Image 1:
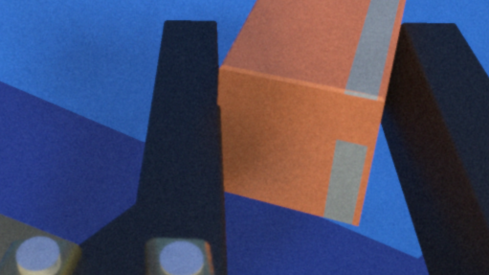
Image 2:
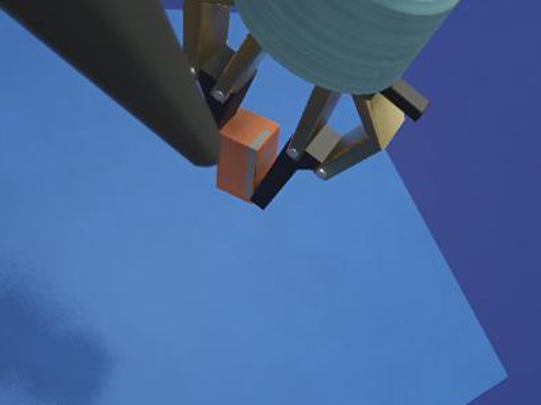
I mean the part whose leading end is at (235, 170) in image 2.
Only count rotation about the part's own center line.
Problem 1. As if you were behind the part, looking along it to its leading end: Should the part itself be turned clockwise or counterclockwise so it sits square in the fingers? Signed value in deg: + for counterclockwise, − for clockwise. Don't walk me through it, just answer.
19
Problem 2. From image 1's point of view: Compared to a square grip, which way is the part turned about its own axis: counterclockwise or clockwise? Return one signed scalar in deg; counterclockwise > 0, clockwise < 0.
-19
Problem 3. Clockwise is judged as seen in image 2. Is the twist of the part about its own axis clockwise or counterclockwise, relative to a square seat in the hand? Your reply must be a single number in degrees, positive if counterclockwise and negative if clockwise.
19
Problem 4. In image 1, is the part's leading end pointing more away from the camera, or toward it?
away
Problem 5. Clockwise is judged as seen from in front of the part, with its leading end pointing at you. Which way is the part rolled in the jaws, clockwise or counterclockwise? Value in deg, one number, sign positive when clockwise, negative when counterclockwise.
-19
